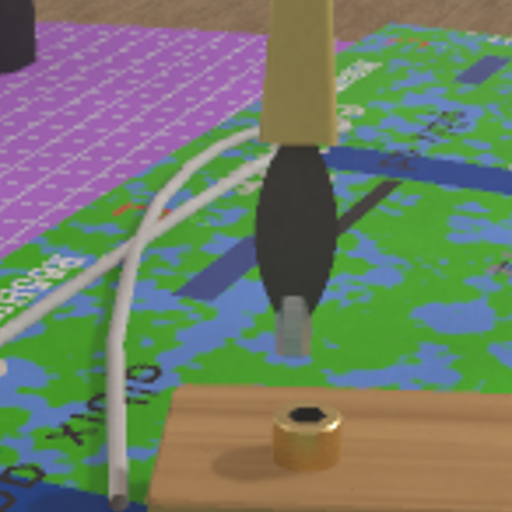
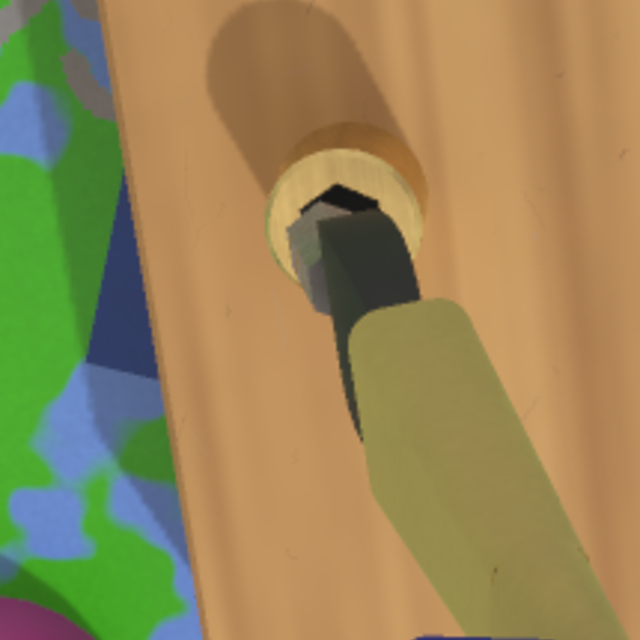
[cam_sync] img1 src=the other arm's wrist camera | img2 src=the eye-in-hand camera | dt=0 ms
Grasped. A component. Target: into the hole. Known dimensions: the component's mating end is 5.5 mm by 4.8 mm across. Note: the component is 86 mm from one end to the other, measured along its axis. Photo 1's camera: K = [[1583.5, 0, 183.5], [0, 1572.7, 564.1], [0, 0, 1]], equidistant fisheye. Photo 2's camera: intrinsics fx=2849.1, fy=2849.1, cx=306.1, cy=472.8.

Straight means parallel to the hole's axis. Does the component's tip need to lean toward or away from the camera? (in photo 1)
It needs to lean away from the camera.

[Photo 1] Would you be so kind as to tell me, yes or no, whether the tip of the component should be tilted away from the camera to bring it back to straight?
Yes

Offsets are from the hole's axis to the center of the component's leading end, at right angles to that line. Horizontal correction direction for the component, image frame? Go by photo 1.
right
